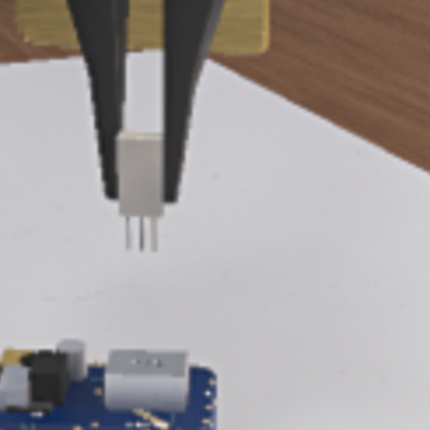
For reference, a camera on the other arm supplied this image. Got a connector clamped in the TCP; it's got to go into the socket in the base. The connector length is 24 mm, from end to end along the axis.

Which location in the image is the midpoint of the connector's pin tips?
[142, 249]
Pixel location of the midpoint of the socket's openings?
[147, 362]
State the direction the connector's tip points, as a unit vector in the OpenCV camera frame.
[-0.10, 0.84, 0.54]
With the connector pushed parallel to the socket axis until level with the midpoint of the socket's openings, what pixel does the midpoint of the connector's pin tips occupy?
[146, 365]
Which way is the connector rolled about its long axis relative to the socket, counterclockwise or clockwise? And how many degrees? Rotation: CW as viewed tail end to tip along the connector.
Can't tell exactly from this view: probably between 22 degrees clockwise and 32 degrees counterclockwise. A closer look or another angle would help.
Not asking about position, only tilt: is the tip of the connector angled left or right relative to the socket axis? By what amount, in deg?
left, 1 degree
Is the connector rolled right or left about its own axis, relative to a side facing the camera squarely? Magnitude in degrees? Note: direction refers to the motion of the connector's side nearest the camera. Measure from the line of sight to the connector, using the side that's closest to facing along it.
Hard to tell from this view: probably between 29 degrees left and 25 degrees right. A closer look or another angle would help.
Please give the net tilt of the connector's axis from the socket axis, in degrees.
1 degree
